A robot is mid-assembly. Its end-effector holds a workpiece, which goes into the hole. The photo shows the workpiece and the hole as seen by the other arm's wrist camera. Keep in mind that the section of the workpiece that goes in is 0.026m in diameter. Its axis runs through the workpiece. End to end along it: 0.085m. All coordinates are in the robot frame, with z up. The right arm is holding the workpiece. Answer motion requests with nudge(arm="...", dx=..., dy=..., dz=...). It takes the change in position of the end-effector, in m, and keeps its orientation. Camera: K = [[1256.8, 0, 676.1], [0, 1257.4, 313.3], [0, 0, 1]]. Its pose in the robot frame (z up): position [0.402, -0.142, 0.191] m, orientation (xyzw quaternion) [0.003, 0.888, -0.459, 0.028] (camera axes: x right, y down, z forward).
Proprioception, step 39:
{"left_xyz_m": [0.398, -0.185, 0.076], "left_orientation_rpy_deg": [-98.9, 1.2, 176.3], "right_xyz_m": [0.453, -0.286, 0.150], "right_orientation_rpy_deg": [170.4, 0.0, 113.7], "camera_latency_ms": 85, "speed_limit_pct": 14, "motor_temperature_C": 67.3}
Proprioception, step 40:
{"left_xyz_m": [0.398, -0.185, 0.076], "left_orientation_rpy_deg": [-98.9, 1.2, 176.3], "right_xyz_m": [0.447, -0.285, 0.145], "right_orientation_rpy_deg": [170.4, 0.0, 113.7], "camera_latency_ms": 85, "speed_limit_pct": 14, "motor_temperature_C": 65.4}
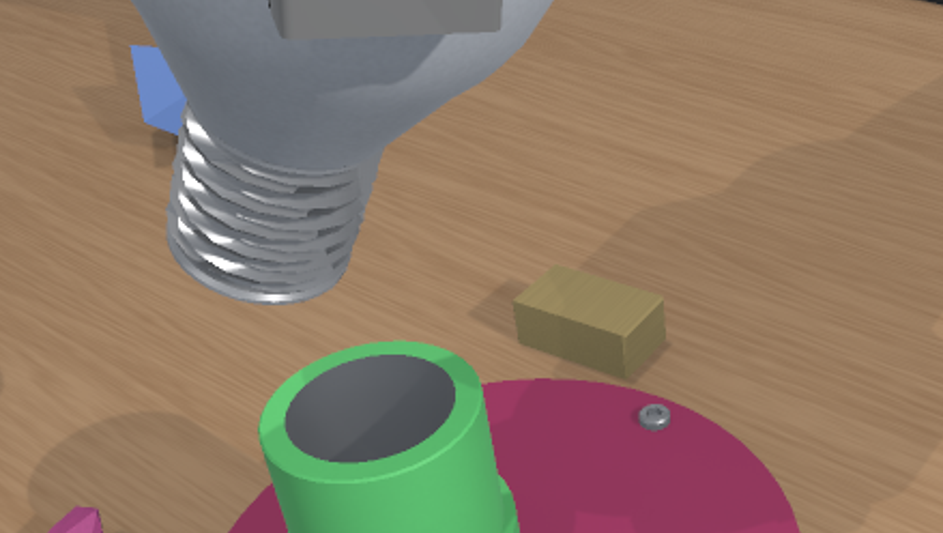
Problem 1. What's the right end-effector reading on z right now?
0.145
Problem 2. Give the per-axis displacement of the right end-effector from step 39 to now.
[-0.006, 0.001, -0.005]
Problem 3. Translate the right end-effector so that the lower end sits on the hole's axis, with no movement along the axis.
nudge(arm="right", dx=-0.009, dy=-0.003, dz=0.000)
